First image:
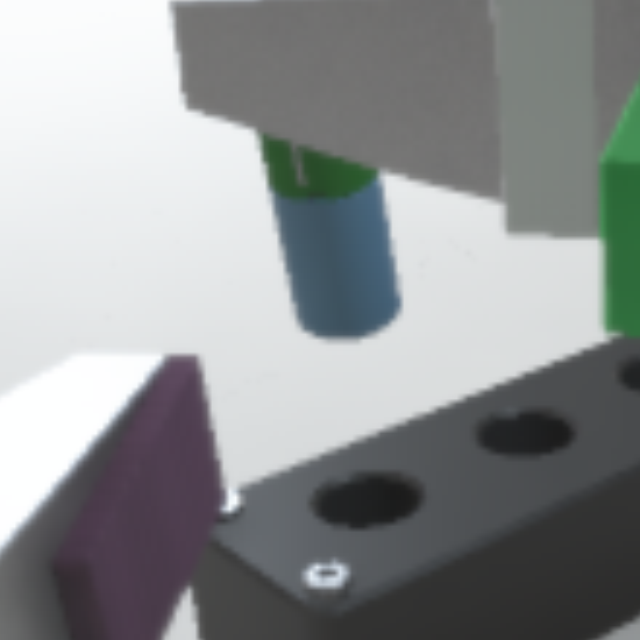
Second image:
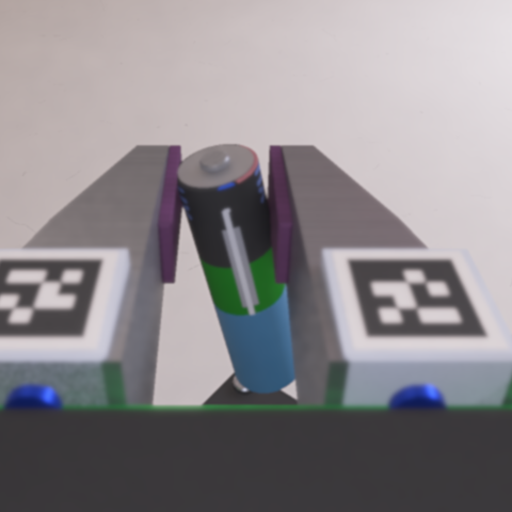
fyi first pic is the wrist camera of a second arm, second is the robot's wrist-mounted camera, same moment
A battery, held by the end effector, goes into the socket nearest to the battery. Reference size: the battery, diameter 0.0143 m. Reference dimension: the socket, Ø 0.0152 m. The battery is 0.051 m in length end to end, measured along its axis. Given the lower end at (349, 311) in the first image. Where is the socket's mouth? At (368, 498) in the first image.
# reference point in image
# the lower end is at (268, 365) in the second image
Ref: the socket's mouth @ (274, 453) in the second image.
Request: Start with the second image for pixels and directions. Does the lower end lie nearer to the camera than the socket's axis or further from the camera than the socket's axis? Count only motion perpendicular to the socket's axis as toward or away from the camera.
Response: nearer
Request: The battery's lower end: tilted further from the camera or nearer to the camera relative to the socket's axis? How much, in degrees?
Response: 2 deg further
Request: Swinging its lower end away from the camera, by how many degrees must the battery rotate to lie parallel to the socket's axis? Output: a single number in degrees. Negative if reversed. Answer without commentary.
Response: -2
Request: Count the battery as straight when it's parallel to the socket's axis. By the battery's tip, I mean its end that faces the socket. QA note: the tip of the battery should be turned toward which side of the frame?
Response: Left
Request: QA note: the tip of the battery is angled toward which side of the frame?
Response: Right
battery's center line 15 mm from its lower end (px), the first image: (332, 218)
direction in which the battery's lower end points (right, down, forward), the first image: [0.00, 0.75, 0.66]
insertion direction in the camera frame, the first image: [-0.02, 0.87, 0.49]
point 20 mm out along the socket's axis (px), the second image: (277, 397)
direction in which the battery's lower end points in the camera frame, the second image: [0.21, 0.82, 0.54]
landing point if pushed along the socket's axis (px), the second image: (263, 456)
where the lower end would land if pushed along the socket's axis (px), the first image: (369, 507)
